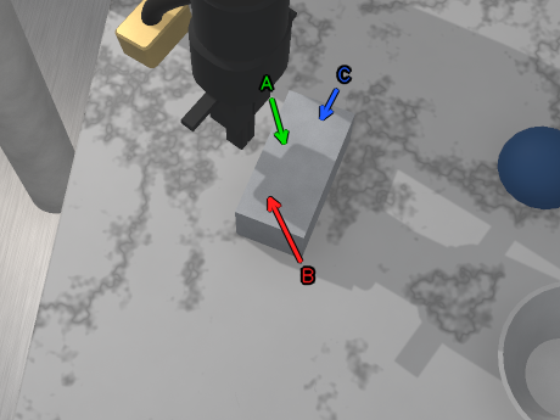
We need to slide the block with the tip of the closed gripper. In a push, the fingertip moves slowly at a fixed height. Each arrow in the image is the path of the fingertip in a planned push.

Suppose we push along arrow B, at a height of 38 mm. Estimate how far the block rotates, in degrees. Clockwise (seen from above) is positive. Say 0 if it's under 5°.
18
